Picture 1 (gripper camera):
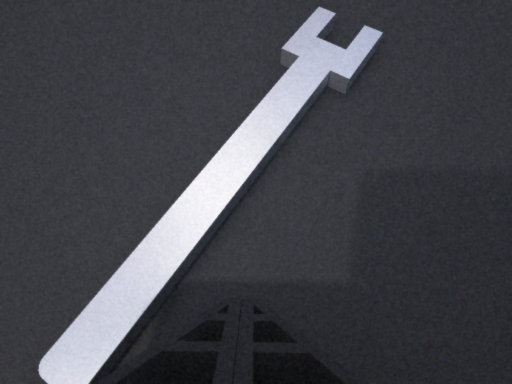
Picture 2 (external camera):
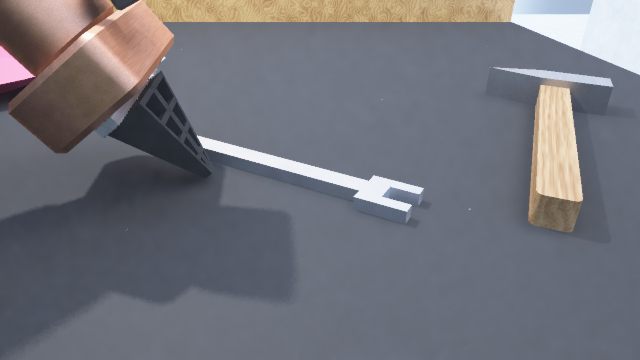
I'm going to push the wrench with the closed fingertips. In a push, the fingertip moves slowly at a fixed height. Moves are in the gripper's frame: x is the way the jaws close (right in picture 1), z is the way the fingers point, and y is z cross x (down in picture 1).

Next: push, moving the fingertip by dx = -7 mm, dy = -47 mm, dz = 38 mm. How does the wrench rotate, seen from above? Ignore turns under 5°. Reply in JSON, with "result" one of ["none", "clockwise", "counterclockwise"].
{"result": "clockwise"}

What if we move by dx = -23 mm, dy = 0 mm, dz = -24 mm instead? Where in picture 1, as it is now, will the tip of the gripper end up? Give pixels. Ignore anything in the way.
(128, 365)

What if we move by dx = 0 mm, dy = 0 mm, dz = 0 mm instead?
(241, 307)
